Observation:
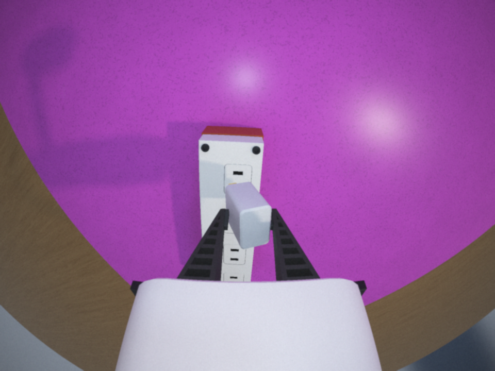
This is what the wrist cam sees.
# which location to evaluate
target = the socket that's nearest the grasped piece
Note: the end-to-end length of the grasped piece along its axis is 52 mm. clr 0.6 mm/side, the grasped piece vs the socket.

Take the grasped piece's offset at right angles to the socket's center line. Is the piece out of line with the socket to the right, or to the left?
left

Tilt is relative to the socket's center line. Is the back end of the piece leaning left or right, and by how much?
Right, 18.9°

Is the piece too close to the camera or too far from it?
Too far
